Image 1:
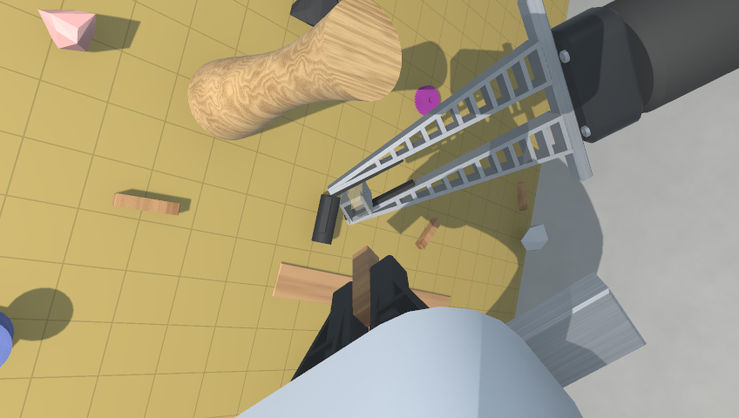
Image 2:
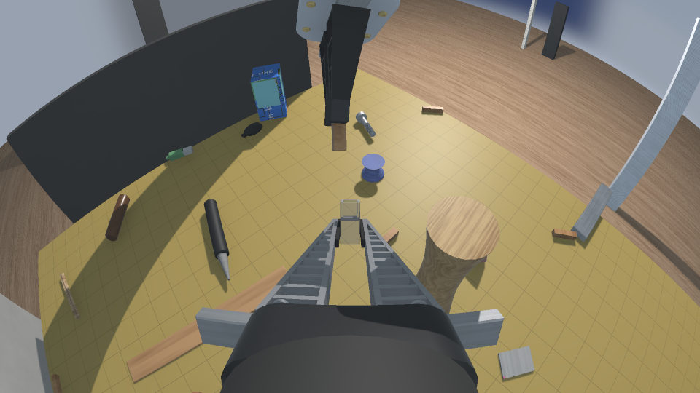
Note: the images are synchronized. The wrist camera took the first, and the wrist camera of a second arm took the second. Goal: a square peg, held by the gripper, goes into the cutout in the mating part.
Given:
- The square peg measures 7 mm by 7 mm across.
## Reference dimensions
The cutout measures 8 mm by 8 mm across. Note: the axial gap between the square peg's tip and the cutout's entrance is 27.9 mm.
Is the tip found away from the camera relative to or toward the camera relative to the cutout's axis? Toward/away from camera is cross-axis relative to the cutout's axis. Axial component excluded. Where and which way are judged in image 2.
toward
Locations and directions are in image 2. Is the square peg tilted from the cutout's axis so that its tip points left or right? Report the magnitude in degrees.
2.5 degrees right
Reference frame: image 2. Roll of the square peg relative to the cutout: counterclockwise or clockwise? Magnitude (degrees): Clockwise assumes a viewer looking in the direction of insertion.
11.9 degrees counterclockwise
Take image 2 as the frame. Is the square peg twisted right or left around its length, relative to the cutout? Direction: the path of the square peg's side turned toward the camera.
right
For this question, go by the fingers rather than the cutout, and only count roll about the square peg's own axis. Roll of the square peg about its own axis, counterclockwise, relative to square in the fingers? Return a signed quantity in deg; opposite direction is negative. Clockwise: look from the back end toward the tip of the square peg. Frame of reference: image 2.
0.0
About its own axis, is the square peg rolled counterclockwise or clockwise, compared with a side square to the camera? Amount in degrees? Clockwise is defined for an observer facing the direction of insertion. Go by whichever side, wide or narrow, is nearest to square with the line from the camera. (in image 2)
Can't tell exactly from this view: somewhere between 8.0 degrees clockwise and 30.0 degrees counterclockwise. A closer look or another angle would help.
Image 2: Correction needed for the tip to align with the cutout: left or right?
right
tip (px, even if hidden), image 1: (365, 255)
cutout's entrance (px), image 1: (356, 211)
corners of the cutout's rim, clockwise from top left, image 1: (343, 207), (360, 199), (369, 214), (352, 222)
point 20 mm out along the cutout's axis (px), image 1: (355, 233)
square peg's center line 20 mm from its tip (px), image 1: (367, 289)
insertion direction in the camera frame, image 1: [-0.02, -0.43, 0.90]
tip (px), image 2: (339, 150)
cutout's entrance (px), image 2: (350, 200)
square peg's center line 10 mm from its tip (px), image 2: (338, 133)
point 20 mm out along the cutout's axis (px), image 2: (350, 165)
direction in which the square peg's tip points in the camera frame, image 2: [0.04, 0.99, 0.10]
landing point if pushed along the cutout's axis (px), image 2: (339, 200)
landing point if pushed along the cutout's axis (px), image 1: (365, 221)
